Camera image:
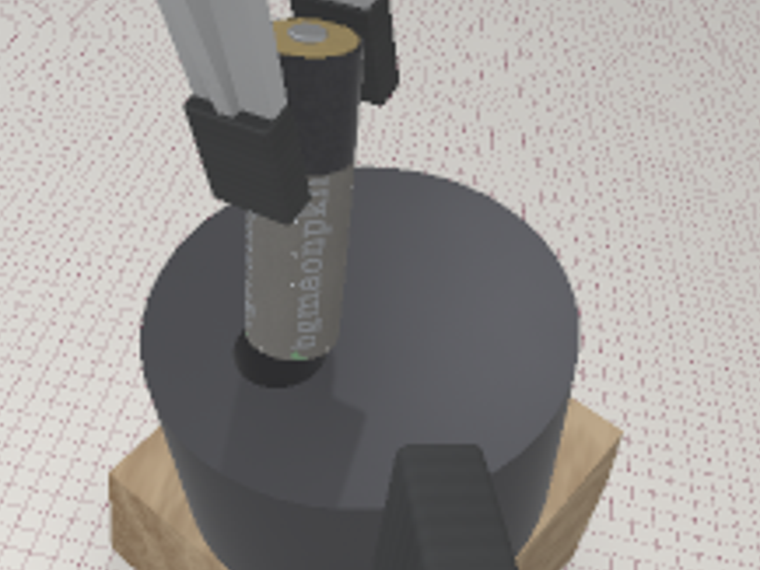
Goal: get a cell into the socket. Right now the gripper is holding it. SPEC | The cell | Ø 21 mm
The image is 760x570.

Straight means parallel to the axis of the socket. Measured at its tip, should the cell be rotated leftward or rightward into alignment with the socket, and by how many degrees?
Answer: Rightward, 10°

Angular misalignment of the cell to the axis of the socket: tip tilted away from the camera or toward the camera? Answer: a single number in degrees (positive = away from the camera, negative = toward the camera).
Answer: -11

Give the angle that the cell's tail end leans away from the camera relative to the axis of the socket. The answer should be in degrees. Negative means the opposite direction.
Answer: 11

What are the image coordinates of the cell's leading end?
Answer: (291, 331)

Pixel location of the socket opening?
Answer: (279, 349)

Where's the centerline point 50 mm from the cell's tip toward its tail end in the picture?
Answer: (303, 130)

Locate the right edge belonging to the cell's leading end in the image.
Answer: (338, 330)

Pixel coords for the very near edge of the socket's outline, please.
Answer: (285, 387)

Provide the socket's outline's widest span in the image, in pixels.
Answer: 94 px

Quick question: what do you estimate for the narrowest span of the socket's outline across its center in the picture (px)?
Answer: 73 px

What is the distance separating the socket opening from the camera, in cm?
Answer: 23.5 cm

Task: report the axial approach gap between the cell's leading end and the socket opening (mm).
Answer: 7.3 mm

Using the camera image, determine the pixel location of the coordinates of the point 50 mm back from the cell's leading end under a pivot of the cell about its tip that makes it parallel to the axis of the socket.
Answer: (264, 162)

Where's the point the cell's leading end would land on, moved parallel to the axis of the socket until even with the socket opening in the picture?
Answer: (294, 351)
